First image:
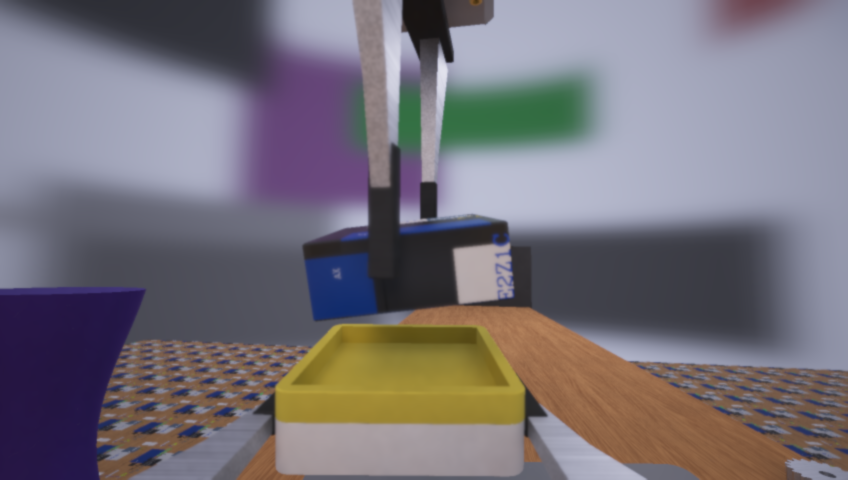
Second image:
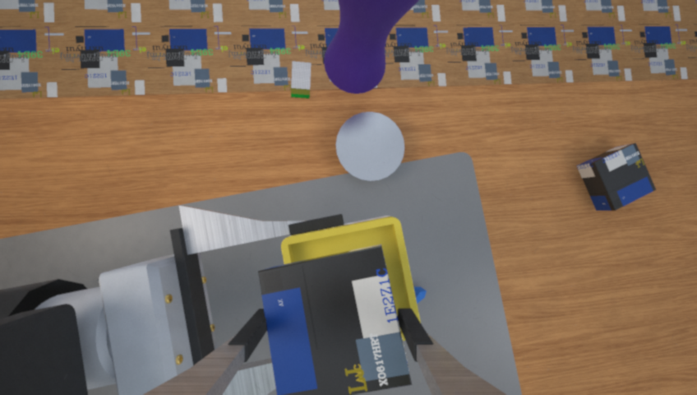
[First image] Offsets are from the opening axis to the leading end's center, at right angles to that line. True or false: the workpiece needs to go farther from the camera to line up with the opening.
True
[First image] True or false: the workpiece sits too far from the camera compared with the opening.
False
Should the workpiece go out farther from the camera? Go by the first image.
Yes
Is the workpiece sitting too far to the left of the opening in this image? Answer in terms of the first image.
No
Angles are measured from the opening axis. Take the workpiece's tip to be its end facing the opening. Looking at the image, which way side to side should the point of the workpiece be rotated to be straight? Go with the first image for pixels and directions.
Left
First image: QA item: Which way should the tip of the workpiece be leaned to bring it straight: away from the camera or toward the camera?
The tip should be leaned 5.2° toward the camera.
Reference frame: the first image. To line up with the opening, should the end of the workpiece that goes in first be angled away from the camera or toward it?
toward
